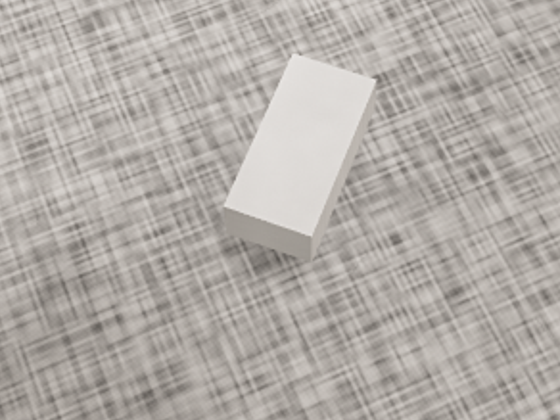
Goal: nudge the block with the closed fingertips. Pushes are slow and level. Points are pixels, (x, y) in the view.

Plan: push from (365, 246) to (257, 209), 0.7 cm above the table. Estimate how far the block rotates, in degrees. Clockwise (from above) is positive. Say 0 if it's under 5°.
45
